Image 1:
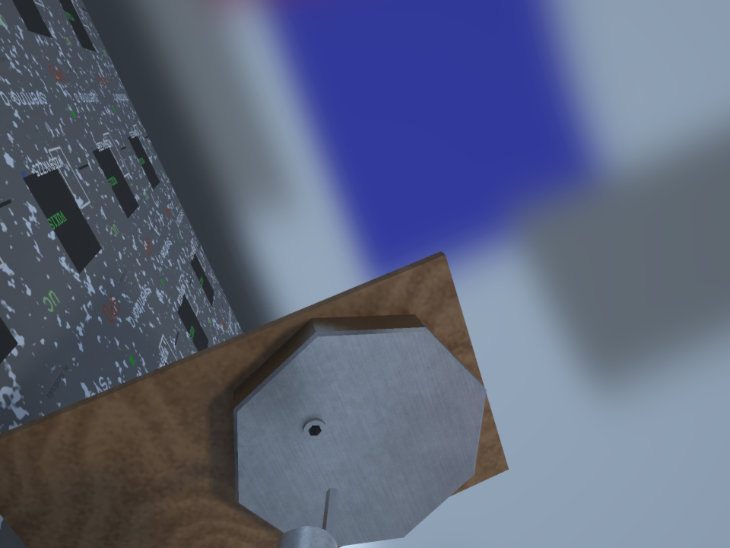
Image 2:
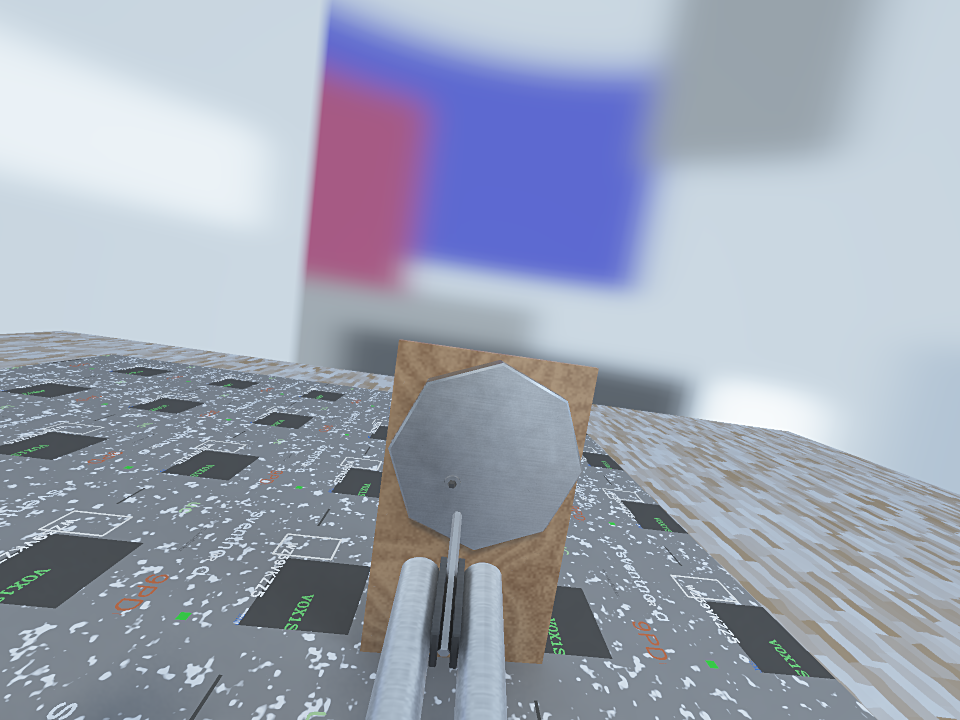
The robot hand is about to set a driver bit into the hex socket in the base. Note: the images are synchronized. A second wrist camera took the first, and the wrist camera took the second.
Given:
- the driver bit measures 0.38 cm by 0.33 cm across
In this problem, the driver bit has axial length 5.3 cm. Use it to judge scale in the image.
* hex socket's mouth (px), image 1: (314, 430)
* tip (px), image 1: (332, 491)
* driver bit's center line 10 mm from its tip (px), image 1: (330, 518)
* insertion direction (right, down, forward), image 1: [-0.23, -0.32, 0.92]
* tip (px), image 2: (457, 514)
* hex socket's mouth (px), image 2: (452, 484)
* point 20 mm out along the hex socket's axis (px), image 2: (452, 505)
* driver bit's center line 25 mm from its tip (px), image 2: (452, 567)
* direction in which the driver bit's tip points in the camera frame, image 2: [0.02, -0.36, 0.93]
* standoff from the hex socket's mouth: 27.9 mm
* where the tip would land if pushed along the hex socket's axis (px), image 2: (456, 483)
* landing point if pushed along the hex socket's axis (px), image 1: (318, 434)

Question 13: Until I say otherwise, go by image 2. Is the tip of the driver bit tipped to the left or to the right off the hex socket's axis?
right

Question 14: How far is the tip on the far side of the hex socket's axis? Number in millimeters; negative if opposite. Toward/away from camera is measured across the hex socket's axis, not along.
-0.2

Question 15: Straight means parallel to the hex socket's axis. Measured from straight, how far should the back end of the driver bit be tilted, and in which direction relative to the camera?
13°, toward the camera

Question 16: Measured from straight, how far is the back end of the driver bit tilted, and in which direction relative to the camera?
13°, away from the camera

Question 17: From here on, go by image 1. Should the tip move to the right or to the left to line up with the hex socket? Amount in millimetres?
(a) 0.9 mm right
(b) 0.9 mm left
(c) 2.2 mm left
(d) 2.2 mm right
b

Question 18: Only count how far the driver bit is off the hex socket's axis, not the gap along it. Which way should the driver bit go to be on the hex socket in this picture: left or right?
left
